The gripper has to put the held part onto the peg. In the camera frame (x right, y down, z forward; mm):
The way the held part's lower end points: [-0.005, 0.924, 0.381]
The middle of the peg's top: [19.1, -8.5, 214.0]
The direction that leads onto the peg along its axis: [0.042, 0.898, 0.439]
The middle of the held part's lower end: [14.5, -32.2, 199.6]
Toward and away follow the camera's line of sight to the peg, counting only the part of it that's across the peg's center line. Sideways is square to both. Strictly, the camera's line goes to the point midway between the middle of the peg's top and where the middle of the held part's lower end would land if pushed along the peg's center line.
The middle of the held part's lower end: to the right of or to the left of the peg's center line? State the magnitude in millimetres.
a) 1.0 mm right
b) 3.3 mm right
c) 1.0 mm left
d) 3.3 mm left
d

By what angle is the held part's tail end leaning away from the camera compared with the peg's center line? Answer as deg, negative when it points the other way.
3.8

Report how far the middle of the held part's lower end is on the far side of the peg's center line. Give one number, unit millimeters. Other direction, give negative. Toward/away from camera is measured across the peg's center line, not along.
-2.7

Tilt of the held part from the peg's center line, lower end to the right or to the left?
Left
